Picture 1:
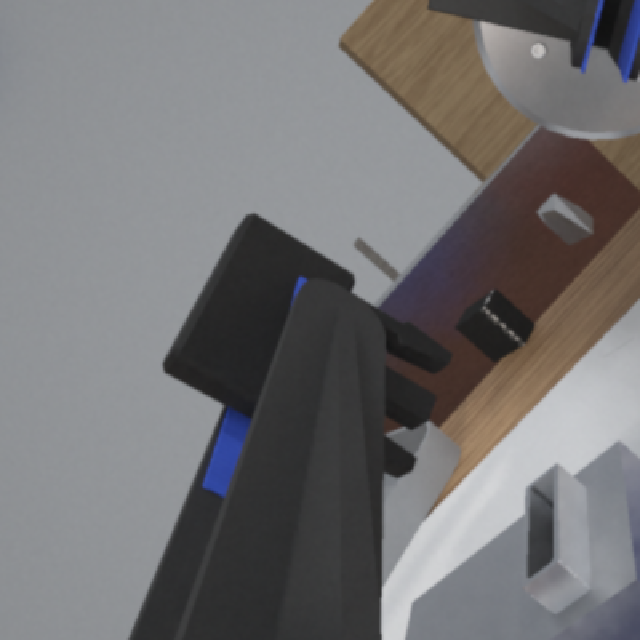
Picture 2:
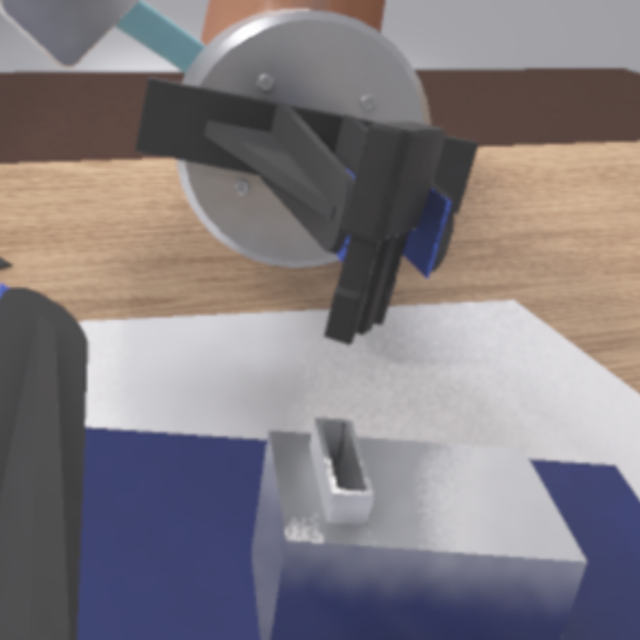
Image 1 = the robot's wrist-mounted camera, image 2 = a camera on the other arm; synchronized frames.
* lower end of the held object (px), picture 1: [425, 414]
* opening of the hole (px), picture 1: [540, 521]
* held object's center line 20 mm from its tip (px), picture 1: [331, 359]
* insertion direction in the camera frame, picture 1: [0.74, 0.65, 0.20]
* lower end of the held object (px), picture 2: [354, 329]
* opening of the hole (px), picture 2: [342, 454]
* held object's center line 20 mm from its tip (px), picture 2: [378, 241]
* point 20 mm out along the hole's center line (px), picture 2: [356, 378]
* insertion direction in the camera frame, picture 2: [-0.06, 0.89, 0.44]
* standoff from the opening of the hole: 31.1 mm
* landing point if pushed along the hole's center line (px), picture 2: [333, 450]
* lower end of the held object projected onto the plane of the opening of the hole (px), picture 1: [548, 519]
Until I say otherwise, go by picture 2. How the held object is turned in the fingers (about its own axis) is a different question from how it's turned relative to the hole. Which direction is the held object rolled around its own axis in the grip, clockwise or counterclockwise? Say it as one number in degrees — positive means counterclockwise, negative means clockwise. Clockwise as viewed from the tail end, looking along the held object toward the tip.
-29
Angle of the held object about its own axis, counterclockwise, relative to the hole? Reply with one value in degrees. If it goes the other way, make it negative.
-29
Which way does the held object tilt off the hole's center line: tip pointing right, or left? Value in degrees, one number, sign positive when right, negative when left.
-5
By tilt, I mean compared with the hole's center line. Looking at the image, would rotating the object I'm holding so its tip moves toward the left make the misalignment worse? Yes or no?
Yes
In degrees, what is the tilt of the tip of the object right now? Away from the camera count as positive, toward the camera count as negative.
-10°
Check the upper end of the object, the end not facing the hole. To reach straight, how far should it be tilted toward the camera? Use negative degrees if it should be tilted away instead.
10°
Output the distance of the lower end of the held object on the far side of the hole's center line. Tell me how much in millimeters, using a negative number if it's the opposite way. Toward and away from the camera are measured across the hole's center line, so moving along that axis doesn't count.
0.9
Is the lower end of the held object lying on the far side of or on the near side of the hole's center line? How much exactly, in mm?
far side, 0.9 mm
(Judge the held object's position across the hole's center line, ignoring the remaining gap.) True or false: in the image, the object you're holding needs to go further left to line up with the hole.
False
